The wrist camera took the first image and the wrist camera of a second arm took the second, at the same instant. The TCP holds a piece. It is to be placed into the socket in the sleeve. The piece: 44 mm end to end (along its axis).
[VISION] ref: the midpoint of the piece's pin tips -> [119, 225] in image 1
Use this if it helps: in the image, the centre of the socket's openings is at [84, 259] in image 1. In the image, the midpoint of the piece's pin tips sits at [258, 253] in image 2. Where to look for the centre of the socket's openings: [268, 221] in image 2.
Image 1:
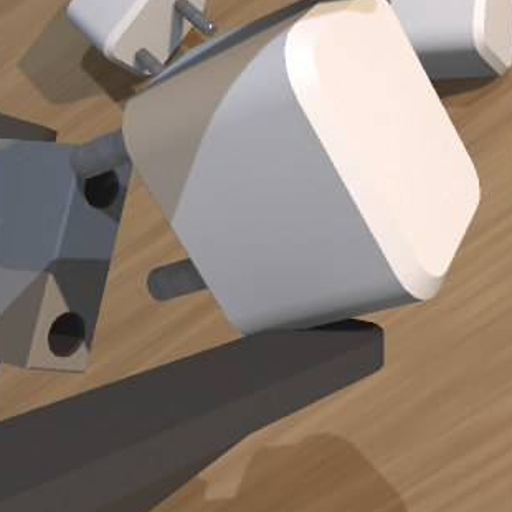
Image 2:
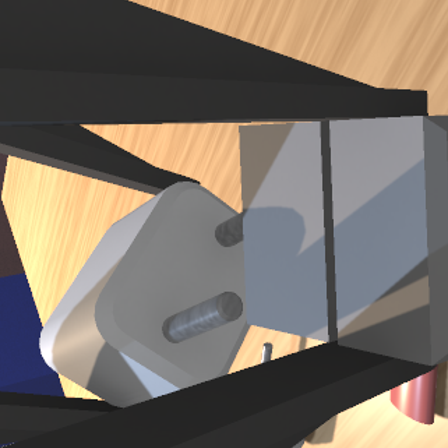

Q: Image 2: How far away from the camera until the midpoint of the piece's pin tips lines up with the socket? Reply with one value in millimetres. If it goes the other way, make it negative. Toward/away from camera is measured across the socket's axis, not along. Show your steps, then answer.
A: Image 2: leading end at [258, 253], socket at [268, 221]
Image 1: leading end at [119, 225], socket at [84, 259]
Let g be the gap along the axis, d the offset away from image 2's camera, and s the offset downward in image 2
s ≈ 4.8 mm
In image 2 it looks 1.0 mm out along the axis: 0.58 g - 0.81 d + 0.03 s = 1.0
In image 1 it looks 3.2 mm out along the axis: 0.63 g + 0.76 d - 0.15 s = 3.2
Solving: g = 4.0 mm, d = 1.8 mm
So: -1.8
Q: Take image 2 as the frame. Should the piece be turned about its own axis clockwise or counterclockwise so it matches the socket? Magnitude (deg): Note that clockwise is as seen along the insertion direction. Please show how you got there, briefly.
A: Across its leading end, its midline runs from [247, 245] to [268, 260]
Matched to the socket, that would run from [246, 254] to [269, 251]
So it's rolled about 43° counterclockwise
So: Clockwise, 43 degrees
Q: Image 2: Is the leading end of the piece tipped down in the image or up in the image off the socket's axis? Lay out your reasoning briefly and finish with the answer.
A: Leading end at [258, 253]
30 mm back along its center line: [165, 297]
If it were straight, that would be at [158, 240]
The difference has a component of 56.3 px down in the image
At about 5.8 px/mm, that's 56.3 / 5.8 = 9.7 mm
Its tail end leans asin(9.7 / 30) = 19° that way, so its leading end points up in the image
So: Up
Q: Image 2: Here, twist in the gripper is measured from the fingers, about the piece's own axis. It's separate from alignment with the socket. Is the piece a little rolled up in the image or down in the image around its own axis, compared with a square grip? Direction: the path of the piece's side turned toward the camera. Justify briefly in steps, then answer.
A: Across its leading end, its midline runs from [247, 245] to [268, 260]
Square in the fingers, that would run from [245, 250] to [269, 255]
So it's rolled about 23° up in the image
So: Up
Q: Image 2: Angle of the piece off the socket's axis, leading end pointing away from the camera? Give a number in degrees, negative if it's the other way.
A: -4
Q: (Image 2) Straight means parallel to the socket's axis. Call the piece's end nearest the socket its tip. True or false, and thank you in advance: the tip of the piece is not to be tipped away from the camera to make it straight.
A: False
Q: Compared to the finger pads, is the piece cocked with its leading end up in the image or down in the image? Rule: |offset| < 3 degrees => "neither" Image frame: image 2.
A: Up
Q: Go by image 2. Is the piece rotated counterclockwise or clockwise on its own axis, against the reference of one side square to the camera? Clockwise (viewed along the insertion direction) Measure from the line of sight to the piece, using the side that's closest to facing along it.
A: Clockwise
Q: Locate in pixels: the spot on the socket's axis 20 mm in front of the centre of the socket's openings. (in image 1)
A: [193, 279]
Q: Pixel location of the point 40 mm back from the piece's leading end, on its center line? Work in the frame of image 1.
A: [375, 137]
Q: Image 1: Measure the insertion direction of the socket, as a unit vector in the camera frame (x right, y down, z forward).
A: [-0.80, 0.00, 0.61]
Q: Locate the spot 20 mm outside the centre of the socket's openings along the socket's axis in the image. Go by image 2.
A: [195, 215]
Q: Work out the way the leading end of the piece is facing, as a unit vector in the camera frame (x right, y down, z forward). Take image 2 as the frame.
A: [0.67, -0.34, -0.66]
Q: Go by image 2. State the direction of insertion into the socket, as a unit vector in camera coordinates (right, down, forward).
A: [0.72, -0.01, -0.69]
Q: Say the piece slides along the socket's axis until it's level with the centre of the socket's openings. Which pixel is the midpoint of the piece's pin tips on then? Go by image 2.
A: [274, 255]
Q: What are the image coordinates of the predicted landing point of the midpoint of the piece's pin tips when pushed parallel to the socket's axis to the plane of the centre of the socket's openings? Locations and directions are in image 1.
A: [98, 222]
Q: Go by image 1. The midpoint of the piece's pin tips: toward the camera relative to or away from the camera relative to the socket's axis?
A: Away
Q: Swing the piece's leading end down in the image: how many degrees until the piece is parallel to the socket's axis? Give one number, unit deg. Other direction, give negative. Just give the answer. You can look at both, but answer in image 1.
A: -19
